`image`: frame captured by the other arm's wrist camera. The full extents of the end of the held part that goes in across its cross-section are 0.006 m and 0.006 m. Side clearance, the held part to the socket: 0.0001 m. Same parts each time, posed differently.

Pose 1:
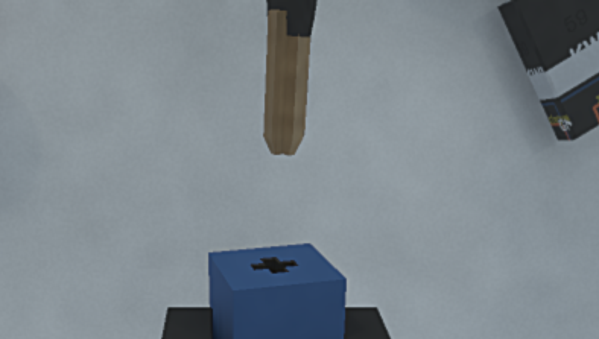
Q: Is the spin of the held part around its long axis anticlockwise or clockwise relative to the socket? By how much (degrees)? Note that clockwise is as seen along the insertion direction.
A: 22° anticlockwise
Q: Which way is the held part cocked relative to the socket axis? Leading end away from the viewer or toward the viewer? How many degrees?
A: 1° toward
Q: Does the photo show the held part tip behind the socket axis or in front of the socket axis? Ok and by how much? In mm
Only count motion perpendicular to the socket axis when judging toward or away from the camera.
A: 3 mm behind
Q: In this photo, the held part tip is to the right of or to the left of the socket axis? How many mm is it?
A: 1 mm right
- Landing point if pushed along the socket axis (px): [281, 257]
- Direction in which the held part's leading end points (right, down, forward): [-0.01, 0.90, 0.44]

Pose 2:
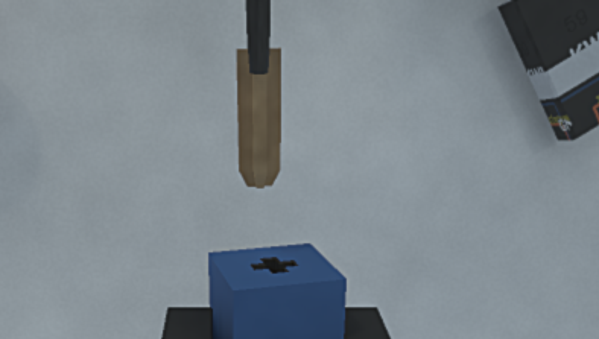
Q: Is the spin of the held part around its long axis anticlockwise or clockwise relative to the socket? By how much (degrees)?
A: 12° clockwise
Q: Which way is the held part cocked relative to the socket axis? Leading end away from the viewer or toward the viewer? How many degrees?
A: 2° toward
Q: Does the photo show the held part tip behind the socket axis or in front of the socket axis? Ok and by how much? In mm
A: 4 mm behind
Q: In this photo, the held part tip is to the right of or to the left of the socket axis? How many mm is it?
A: 2 mm left
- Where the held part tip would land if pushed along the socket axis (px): [259, 256]
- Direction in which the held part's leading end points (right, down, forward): [0.03, 0.91, 0.41]

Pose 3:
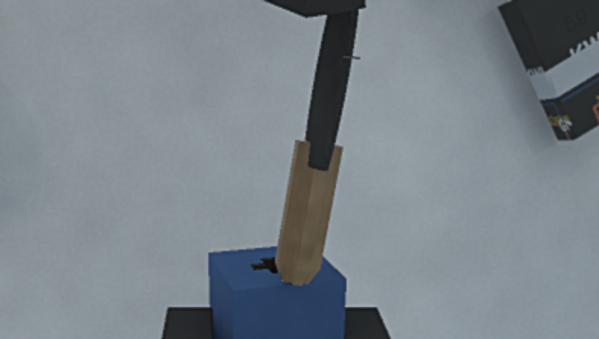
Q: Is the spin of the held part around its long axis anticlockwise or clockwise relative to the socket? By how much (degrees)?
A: 4° clockwise
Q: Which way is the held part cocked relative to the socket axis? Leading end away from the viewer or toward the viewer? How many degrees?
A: 8° toward
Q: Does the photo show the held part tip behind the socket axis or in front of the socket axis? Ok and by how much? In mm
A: 8 mm in front
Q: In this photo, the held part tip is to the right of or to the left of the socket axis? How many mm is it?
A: 3 mm right
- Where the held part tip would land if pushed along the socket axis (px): [294, 285]
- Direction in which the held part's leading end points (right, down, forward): [-0.14, 0.93, 0.34]

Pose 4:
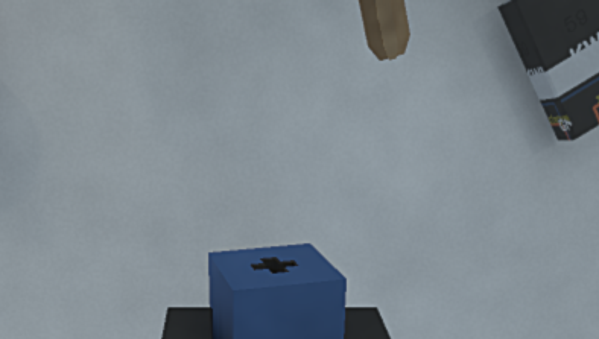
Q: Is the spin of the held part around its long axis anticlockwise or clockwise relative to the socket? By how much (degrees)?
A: 18° clockwise
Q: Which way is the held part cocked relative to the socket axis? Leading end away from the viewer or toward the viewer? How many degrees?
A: 6° away
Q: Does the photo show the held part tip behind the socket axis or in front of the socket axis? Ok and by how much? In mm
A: 14 mm behind
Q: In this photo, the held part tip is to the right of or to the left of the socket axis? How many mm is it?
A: 16 mm right
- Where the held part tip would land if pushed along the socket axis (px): [378, 237]
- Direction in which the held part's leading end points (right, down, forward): [0.30, 0.82, 0.49]

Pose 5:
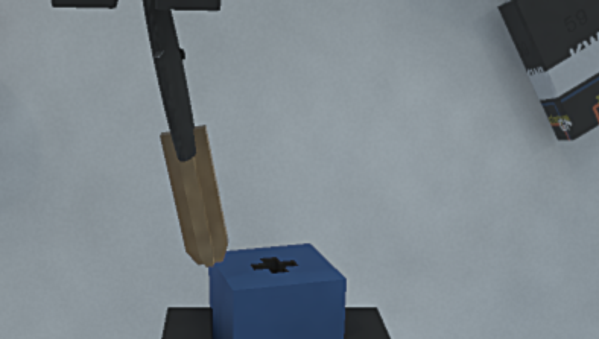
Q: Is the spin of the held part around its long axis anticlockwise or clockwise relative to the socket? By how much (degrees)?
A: 16° clockwise
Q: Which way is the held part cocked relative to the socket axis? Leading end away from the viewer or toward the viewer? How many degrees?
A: 2° away
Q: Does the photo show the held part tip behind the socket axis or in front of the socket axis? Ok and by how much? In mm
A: 5 mm in front
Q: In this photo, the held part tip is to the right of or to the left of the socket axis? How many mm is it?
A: 9 mm left
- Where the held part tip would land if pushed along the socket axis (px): [211, 277]
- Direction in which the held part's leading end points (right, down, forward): [0.19, 0.86, 0.48]

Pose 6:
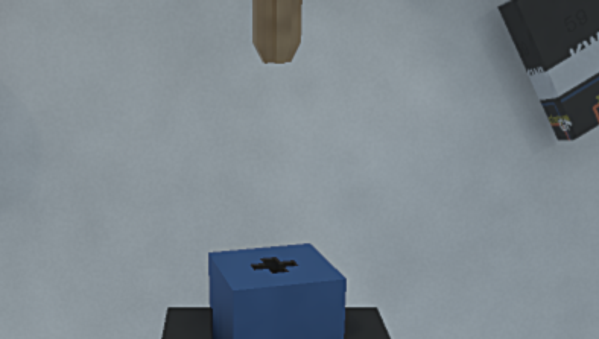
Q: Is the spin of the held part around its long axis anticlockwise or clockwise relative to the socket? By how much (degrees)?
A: 0°
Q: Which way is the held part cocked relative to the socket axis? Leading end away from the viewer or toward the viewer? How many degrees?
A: 0°
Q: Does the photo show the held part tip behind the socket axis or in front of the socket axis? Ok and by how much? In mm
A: 0 mm
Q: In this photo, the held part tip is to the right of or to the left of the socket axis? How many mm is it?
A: 0 mm
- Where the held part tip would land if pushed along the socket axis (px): [274, 265]
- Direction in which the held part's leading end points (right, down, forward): [0.02, 0.89, 0.45]

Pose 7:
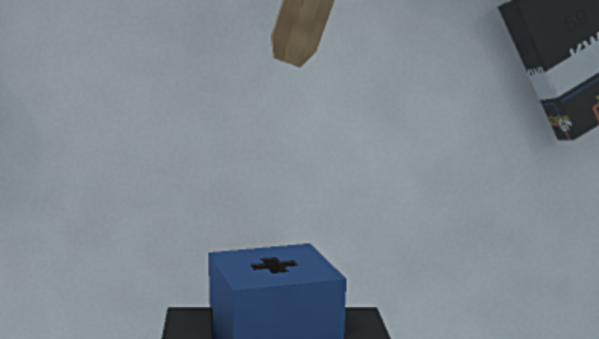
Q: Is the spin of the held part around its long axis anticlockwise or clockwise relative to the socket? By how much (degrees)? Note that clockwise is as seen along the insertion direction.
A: 9° clockwise
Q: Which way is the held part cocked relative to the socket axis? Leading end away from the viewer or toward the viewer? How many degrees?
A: 8° toward
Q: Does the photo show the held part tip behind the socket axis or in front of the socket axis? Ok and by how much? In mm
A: 2 mm in front
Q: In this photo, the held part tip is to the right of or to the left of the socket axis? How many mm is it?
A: 1 mm right
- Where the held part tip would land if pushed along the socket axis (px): [283, 270]
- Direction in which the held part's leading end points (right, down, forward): [-0.32, 0.89, 0.32]

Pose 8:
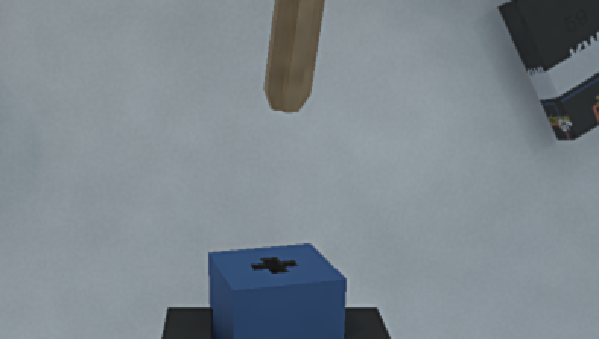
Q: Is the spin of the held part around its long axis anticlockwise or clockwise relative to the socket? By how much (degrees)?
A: 0°
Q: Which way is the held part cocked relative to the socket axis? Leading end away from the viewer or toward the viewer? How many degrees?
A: 2° toward
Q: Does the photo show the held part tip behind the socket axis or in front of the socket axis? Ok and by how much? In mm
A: 2 mm in front
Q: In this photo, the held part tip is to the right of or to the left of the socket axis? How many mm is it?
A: 1 mm right
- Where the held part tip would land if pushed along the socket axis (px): [281, 269]
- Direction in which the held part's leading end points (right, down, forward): [-0.11, 0.90, 0.43]
